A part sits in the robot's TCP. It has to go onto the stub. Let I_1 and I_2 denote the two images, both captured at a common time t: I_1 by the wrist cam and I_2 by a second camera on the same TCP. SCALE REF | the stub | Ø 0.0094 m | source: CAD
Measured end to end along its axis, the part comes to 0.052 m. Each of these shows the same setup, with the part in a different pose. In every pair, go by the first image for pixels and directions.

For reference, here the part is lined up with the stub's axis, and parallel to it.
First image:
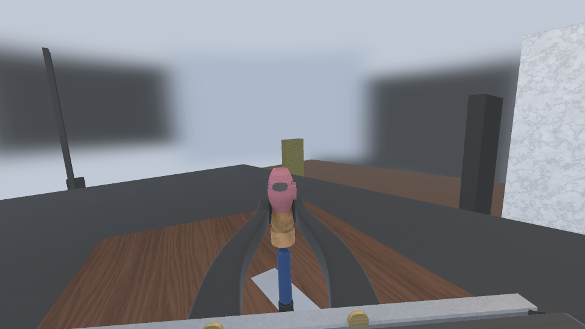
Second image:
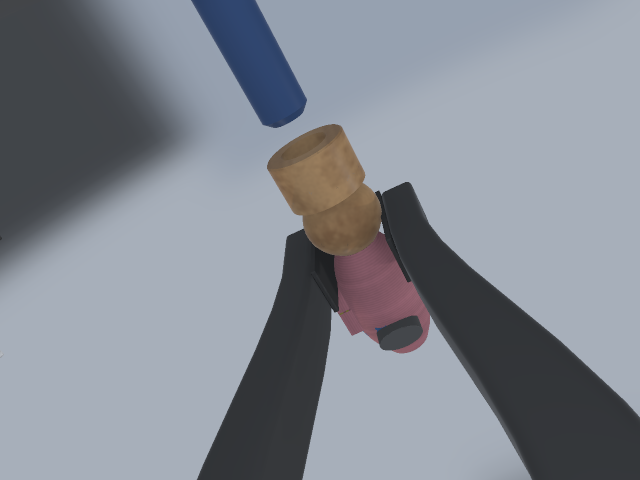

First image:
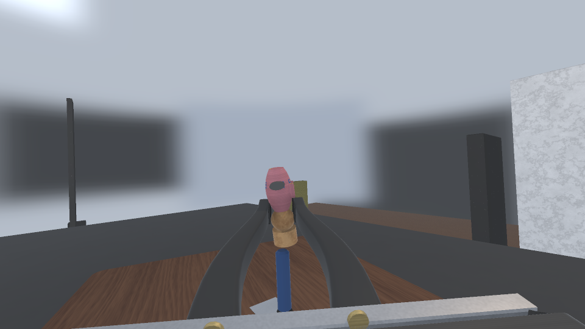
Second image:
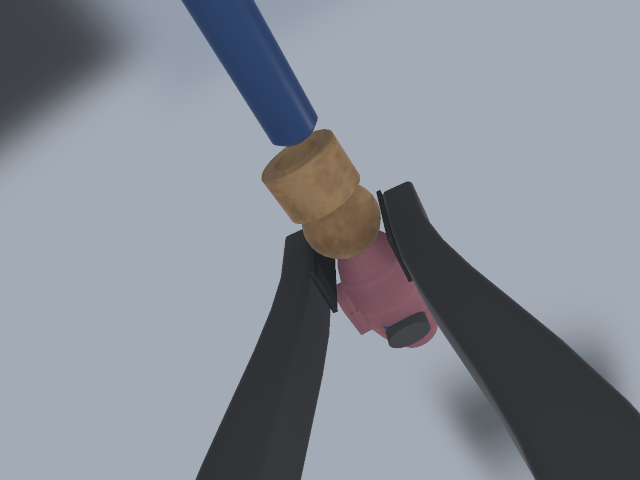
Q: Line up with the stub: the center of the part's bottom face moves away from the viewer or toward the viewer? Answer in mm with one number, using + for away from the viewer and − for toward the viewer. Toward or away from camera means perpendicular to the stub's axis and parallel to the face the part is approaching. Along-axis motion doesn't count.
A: -2.6

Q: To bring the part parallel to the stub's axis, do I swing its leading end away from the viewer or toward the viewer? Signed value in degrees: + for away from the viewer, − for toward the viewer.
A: -8

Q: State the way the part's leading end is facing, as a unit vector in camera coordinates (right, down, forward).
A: [0.12, 0.98, 0.13]

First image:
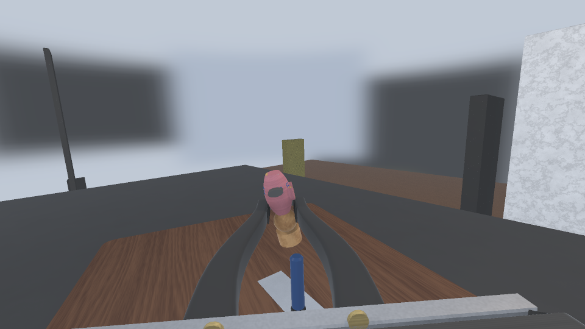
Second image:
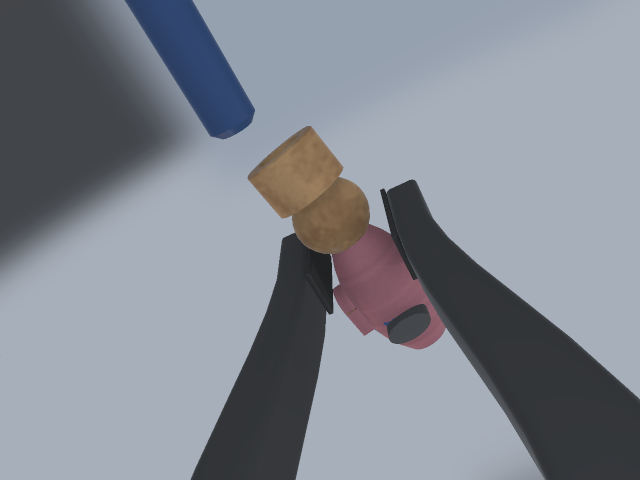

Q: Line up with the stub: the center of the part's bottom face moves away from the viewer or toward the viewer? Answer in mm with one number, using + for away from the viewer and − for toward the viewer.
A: -5.7

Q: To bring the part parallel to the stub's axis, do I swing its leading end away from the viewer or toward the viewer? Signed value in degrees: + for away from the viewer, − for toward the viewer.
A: -7

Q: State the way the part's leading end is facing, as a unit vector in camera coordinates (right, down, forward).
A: [0.22, 0.93, 0.29]
